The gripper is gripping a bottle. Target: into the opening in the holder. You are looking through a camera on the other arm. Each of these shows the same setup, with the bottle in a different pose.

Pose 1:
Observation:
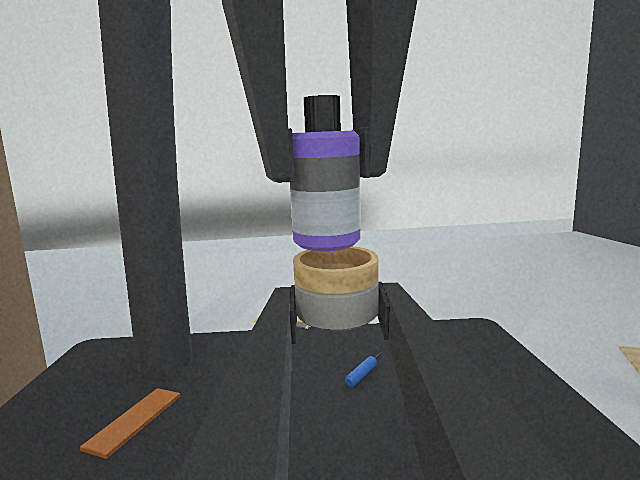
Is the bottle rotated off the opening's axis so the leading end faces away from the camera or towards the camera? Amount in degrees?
0°
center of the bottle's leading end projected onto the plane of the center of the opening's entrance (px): (327, 256)
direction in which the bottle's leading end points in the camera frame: [0.04, 0.96, 0.26]
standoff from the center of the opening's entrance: 5.6 mm

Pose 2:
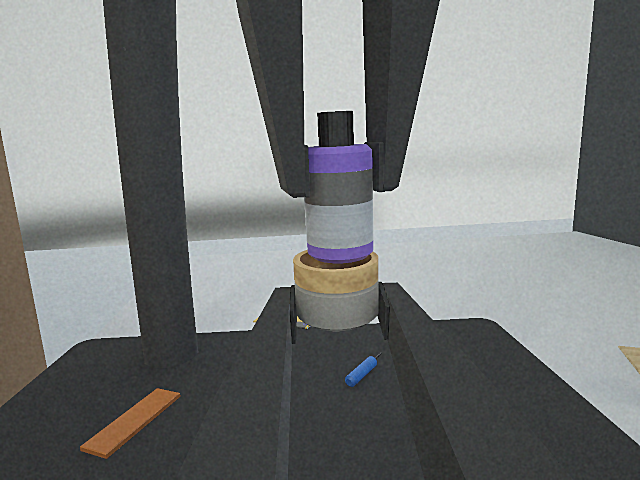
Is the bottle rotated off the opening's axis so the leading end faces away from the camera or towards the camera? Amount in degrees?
away, 1°
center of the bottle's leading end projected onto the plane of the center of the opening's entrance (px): (340, 254)
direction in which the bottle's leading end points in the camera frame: [0.05, 0.96, 0.27]
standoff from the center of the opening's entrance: 0.3 mm

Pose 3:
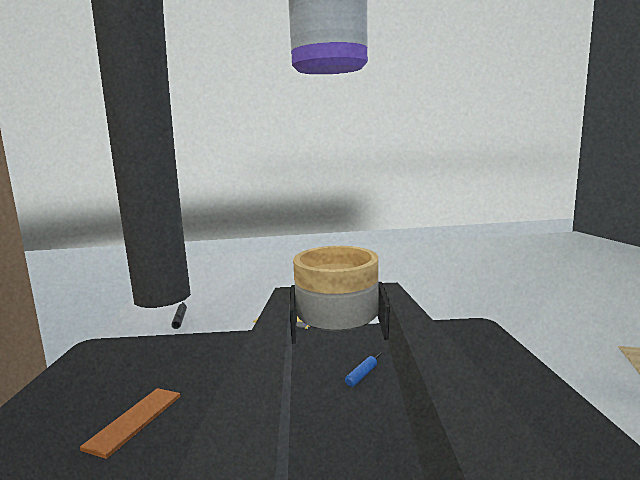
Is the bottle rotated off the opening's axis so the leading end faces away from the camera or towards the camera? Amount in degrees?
0°
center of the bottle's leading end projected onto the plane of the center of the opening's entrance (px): (335, 257)
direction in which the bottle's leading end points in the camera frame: [0.04, 0.96, 0.26]
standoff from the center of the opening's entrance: 68.1 mm

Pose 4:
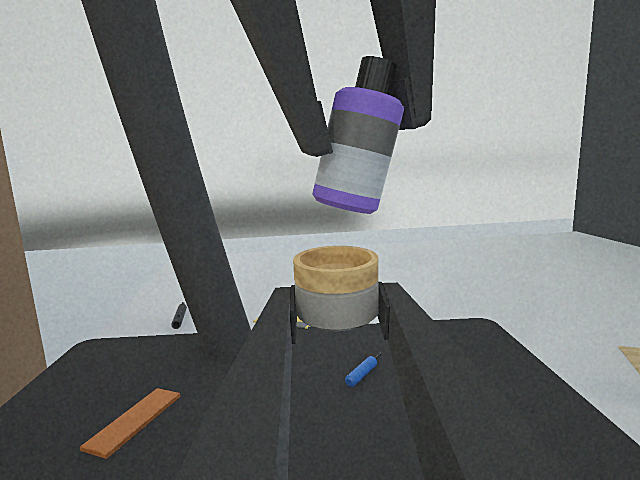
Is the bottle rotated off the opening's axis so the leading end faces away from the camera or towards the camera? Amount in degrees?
towards, 5°
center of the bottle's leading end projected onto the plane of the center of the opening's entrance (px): (344, 253)
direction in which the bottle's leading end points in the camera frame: [-0.23, 0.96, 0.18]
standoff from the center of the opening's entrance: 19.2 mm

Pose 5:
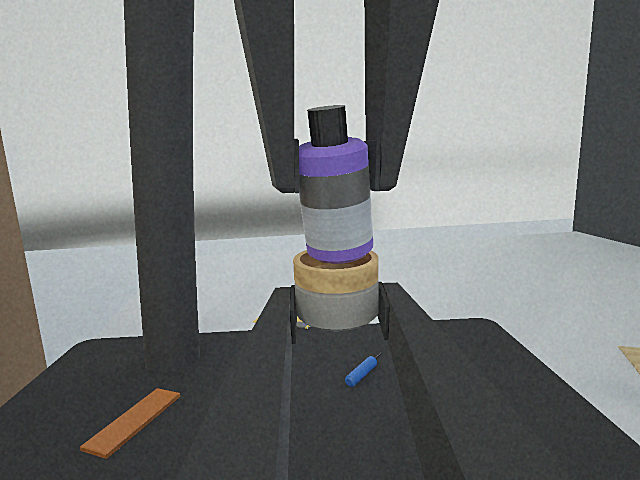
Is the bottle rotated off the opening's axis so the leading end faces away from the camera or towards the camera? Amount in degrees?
away, 8°
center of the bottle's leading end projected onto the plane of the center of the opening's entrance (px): (340, 256)
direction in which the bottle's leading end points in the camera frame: [0.11, 0.91, 0.39]
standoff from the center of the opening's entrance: 2.1 mm

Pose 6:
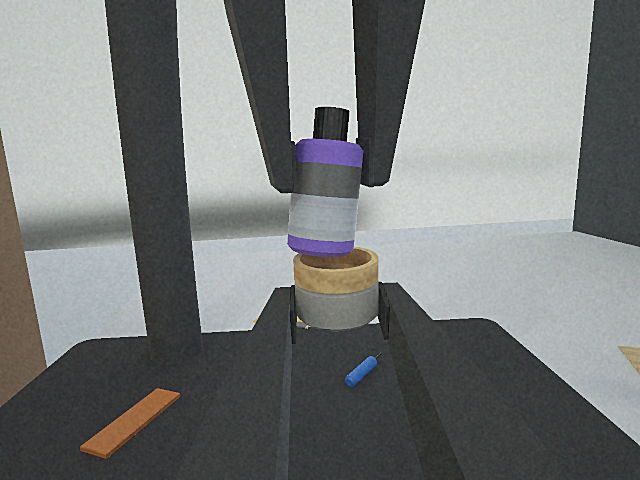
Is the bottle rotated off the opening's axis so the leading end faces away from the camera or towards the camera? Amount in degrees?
towards, 7°
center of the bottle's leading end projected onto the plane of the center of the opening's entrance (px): (320, 256)
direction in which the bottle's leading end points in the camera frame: [-0.09, 0.99, 0.14]
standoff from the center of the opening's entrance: 2.1 mm

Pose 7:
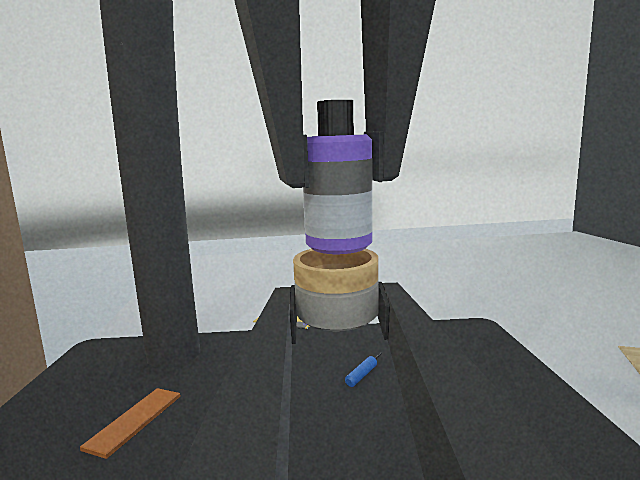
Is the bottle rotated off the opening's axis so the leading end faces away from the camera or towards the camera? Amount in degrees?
0°
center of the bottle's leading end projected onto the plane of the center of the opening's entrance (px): (339, 255)
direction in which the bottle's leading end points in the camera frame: [0.04, 0.96, 0.26]
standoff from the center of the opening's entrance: 4.0 mm

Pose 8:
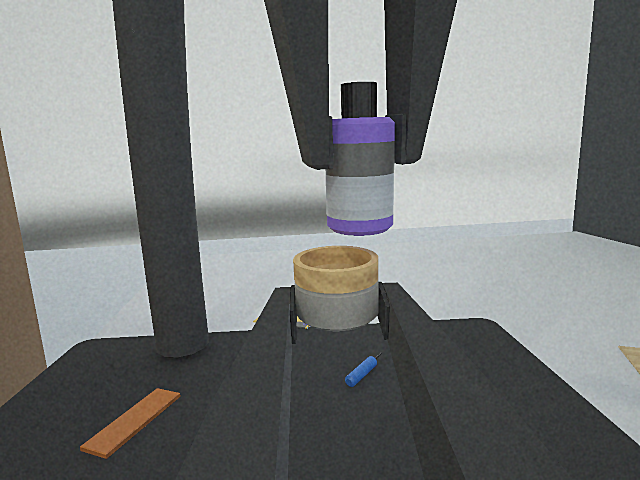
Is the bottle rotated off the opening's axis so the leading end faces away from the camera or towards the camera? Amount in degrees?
away, 1°
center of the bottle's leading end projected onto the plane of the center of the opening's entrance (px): (360, 252)
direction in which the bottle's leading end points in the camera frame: [0.04, 0.96, 0.27]
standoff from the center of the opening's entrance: 9.9 mm
